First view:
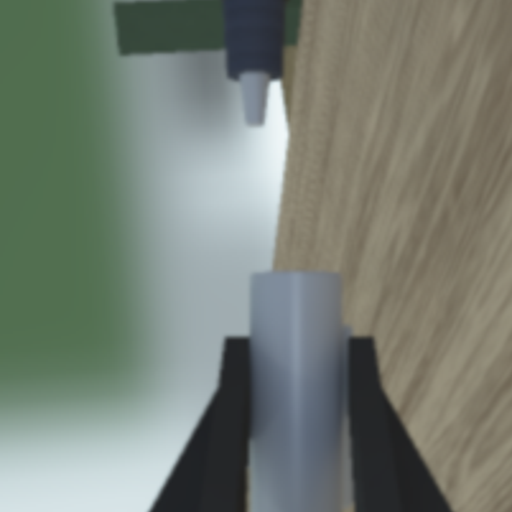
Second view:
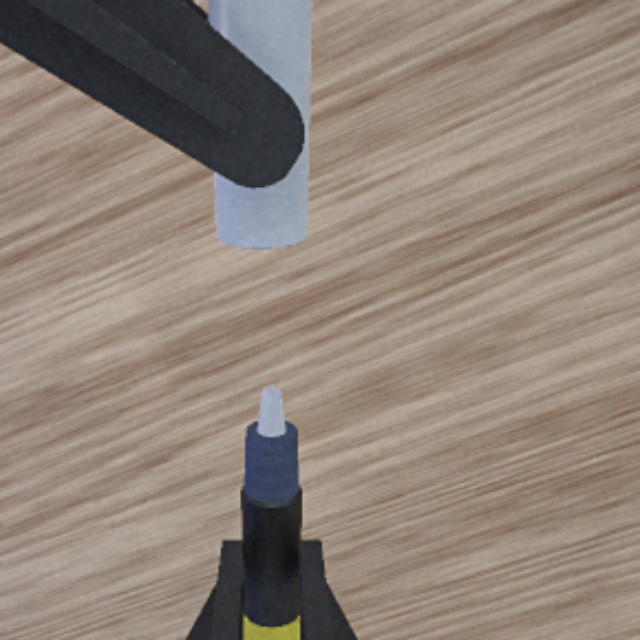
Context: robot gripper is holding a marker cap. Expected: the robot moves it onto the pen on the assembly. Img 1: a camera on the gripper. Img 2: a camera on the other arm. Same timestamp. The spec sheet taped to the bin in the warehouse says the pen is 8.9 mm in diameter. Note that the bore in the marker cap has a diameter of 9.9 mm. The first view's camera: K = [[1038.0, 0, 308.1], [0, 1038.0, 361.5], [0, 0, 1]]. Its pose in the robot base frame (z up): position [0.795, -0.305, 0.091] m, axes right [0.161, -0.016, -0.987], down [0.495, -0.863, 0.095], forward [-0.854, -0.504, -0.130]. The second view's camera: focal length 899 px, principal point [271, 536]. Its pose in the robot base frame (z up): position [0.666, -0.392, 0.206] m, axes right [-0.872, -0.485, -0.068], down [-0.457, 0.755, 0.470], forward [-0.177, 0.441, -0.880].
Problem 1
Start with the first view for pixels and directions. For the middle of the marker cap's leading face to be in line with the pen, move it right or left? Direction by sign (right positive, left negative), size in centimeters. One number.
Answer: -0.56
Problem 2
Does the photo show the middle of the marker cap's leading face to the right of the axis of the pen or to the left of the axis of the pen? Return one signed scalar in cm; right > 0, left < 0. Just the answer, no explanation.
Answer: 0.56
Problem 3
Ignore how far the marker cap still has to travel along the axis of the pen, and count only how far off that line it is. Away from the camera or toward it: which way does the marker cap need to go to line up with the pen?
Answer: away
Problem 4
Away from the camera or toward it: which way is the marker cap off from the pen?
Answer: toward
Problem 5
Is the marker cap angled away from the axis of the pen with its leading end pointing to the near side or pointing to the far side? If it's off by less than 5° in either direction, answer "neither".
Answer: neither
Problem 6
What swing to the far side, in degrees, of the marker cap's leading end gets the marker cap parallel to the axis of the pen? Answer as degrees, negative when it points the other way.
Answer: 0
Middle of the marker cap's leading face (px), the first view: [296, 274]
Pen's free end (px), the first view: [255, 125]
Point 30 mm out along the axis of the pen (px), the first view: [256, 338]
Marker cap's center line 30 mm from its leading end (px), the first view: [296, 487]
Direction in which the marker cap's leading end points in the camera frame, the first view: [0.00, -1.00, -0.02]
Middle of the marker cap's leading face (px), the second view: [261, 236]
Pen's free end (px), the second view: [271, 388]
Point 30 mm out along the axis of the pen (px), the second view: [271, 179]
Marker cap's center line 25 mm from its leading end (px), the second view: [260, 37]
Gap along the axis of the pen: 2.10 cm
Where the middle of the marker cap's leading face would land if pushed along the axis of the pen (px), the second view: [262, 374]
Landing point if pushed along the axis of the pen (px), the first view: [295, 123]
